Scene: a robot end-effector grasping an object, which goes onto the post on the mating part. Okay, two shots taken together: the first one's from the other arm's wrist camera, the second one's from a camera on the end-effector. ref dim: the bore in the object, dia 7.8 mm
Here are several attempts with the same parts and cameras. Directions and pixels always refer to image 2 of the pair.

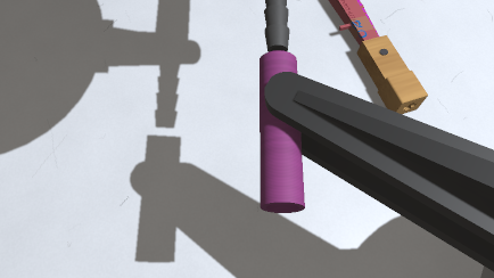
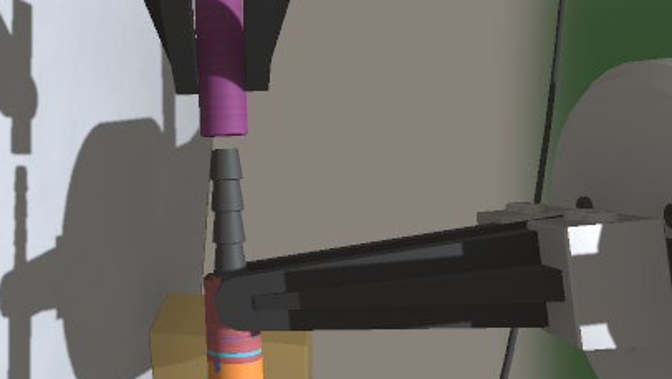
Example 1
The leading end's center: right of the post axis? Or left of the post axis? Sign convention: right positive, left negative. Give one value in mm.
0.0
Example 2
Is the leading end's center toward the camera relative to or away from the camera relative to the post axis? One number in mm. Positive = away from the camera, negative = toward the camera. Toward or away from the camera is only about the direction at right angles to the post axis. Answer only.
0.0
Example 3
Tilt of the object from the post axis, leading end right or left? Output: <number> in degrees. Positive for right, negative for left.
0
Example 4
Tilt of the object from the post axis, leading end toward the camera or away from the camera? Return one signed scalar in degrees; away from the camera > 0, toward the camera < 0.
0

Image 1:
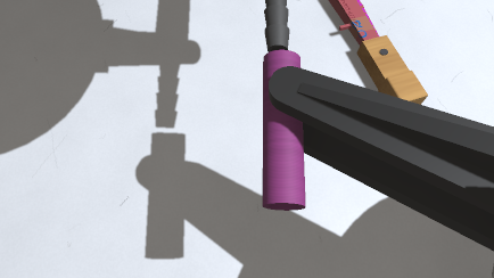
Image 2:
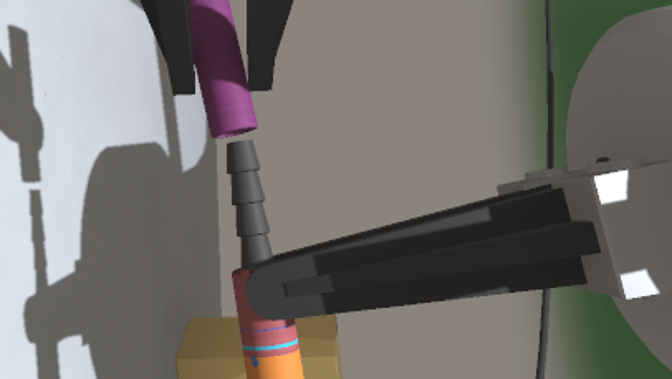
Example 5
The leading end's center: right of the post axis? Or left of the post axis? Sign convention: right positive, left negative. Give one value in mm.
-0.7
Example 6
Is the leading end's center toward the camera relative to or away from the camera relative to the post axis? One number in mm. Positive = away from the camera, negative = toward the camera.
-1.1
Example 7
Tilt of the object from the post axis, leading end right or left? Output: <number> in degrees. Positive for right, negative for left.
4
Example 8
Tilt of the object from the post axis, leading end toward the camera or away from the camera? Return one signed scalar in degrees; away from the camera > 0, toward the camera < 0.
-1

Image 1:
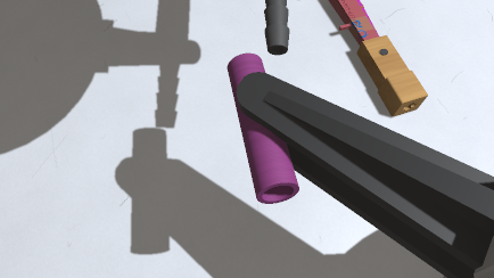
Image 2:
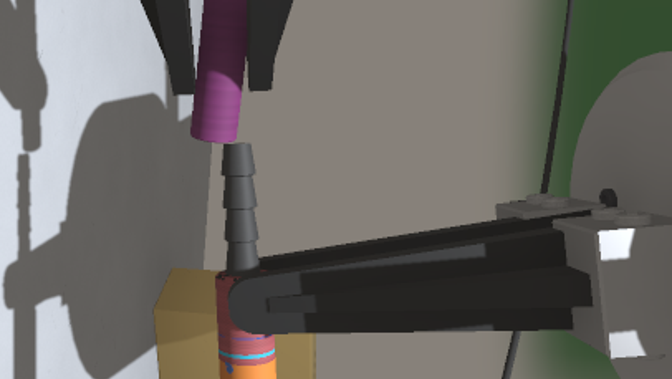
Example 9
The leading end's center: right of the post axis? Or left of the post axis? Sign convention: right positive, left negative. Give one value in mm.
-5.2
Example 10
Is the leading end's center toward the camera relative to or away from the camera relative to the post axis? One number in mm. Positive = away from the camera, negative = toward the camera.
9.8
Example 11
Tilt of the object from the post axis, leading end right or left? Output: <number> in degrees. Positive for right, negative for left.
-9
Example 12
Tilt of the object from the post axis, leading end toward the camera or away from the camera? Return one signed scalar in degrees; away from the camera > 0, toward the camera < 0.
13

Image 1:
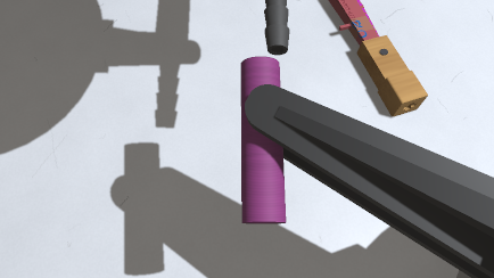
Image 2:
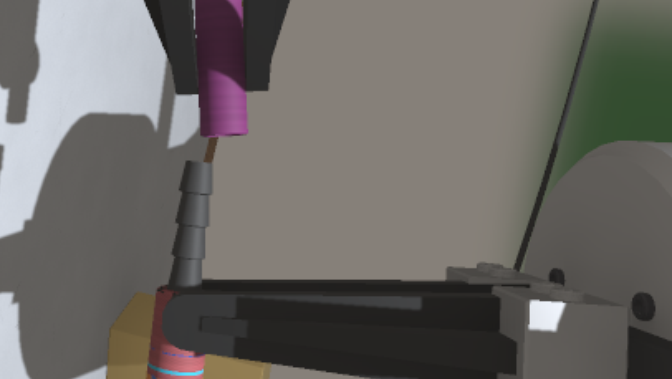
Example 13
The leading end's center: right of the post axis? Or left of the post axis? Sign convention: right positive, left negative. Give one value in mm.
4.7
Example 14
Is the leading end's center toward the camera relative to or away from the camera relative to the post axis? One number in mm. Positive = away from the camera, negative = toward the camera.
4.7
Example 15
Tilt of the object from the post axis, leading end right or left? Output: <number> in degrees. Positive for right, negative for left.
9

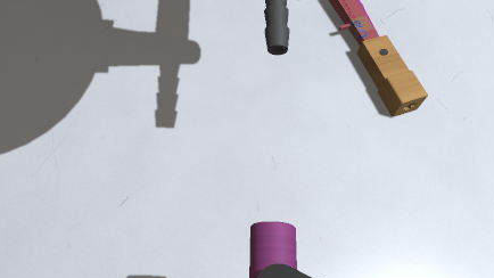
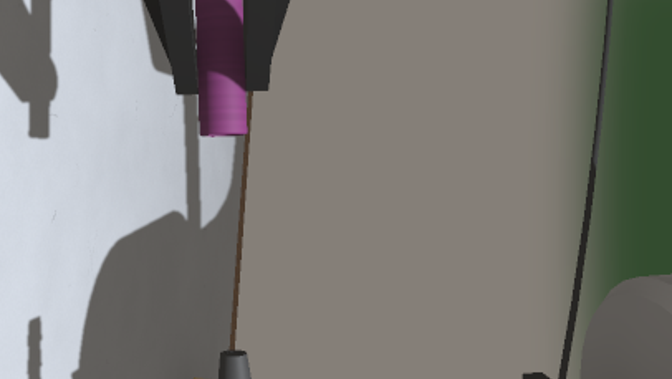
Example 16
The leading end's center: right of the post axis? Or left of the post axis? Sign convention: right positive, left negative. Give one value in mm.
0.0
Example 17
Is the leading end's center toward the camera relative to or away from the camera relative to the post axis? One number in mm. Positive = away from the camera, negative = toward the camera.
2.4
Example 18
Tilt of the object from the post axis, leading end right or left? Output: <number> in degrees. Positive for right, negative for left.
-1
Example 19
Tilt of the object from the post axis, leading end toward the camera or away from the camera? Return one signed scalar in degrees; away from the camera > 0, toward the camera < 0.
-1

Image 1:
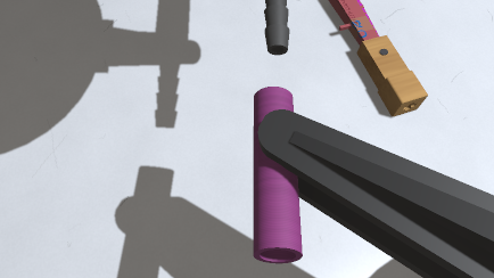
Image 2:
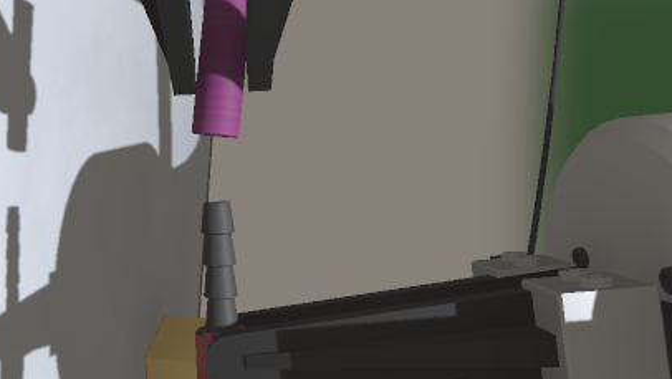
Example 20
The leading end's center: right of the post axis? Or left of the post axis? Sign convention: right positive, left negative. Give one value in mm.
0.3
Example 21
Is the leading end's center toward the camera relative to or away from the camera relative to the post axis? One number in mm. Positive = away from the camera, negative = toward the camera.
1.6
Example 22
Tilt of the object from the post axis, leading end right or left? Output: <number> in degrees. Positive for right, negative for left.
-8
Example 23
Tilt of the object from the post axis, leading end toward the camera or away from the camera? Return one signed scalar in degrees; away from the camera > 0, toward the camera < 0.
0
